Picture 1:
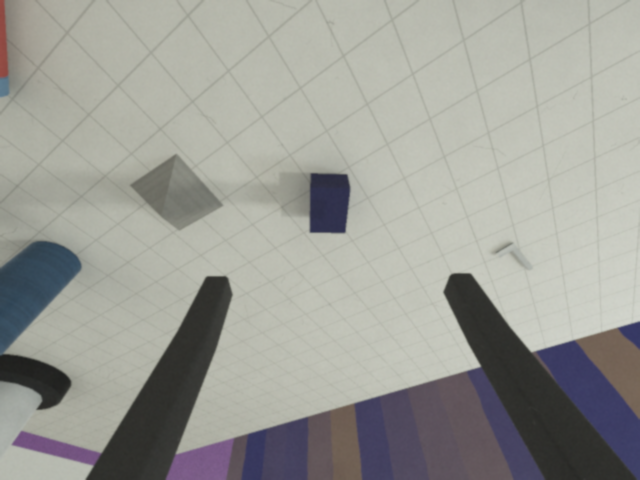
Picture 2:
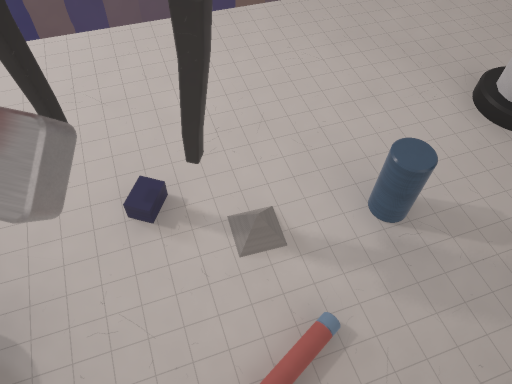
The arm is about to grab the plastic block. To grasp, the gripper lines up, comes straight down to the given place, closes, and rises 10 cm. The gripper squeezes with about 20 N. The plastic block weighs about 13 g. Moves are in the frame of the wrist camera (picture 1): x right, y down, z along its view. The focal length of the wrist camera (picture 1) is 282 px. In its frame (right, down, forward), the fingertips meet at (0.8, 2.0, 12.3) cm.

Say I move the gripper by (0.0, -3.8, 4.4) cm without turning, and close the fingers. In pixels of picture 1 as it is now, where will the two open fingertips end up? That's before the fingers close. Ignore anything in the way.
(253, 209) and (412, 208)

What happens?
The fingers miss it, and close on air.

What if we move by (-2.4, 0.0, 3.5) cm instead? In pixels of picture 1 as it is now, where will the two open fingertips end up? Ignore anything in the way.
(207, 276) and (376, 274)

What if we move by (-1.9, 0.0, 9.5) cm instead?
(244, 266) and (366, 264)
